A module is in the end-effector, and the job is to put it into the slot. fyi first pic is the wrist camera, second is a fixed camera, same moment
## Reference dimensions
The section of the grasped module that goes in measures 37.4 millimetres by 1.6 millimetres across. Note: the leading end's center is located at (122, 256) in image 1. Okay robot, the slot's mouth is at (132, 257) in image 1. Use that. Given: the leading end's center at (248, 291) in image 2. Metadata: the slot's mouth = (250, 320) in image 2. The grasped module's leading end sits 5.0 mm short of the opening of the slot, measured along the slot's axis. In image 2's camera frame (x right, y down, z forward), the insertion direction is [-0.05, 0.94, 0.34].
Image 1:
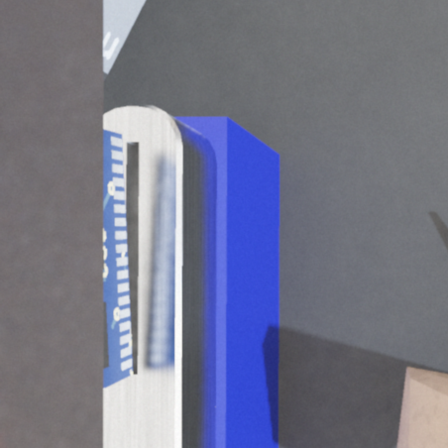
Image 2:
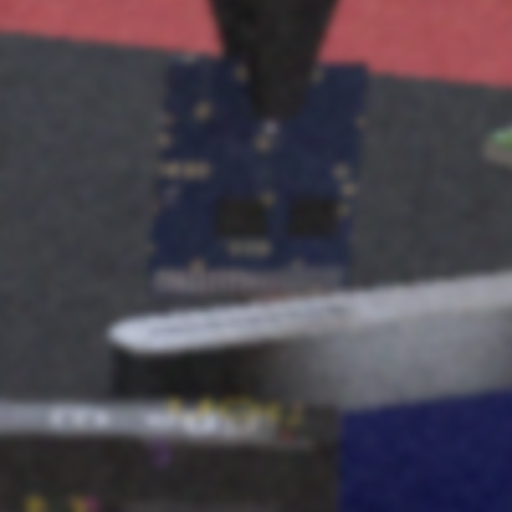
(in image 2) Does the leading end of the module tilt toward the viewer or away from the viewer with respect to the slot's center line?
toward
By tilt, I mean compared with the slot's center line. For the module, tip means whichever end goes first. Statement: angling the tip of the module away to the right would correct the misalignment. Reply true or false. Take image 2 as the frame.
true
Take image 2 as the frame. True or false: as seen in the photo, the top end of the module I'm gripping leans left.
False
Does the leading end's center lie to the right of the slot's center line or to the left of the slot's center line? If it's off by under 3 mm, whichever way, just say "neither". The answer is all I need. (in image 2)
neither
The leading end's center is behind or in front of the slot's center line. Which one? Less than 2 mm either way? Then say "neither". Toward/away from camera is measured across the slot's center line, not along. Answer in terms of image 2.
neither
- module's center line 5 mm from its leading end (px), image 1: (107, 257)
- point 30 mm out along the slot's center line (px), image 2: (252, 155)
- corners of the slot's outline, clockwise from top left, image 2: (146, 331), (346, 306), (351, 309), (151, 335)
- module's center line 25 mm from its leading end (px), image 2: (261, 150)
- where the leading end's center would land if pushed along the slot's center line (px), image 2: (247, 318)
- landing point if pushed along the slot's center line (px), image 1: (138, 257)
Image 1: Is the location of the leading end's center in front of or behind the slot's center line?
in front
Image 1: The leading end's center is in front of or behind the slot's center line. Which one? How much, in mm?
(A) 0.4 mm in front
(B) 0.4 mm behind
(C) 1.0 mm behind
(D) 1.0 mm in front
D
